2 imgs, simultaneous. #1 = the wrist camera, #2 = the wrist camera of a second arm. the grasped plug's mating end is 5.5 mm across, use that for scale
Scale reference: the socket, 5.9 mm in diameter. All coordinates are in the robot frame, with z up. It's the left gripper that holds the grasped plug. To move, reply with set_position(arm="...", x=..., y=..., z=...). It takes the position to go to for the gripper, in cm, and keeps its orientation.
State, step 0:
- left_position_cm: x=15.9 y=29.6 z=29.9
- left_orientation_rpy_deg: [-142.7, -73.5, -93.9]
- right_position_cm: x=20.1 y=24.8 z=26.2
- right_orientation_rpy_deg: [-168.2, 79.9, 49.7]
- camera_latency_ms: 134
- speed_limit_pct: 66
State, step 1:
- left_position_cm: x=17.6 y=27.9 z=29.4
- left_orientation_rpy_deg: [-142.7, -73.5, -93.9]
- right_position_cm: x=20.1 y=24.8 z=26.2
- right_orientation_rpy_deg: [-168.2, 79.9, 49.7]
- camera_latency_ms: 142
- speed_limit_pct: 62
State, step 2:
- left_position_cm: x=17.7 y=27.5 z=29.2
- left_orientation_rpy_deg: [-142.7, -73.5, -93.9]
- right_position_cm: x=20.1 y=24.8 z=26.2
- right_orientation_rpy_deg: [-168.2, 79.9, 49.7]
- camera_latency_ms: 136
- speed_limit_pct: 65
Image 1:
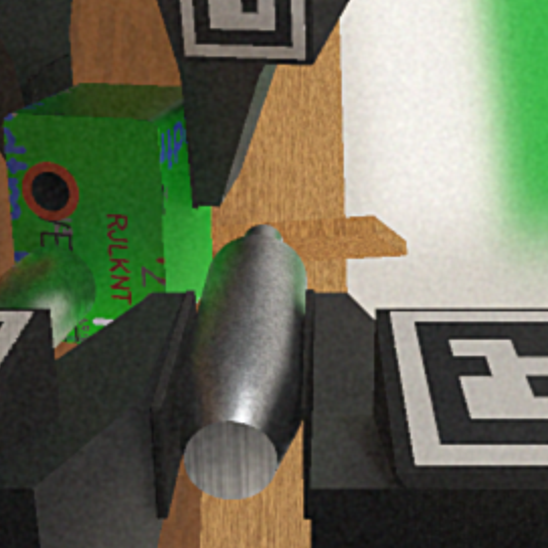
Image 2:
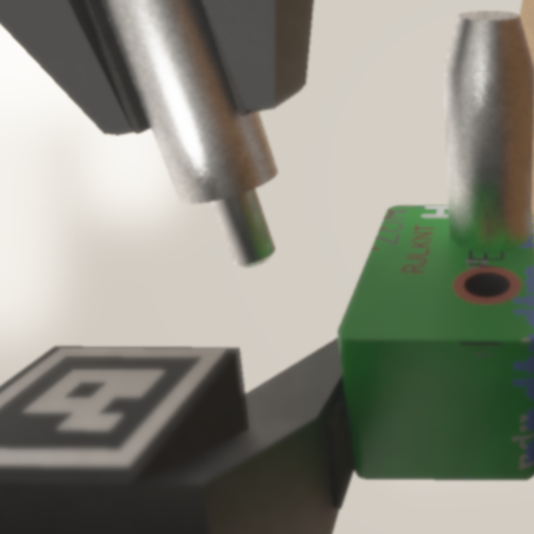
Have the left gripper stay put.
set_position(arm="left", x=17.7, y=27.5, z=29.2)
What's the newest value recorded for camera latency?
136 ms
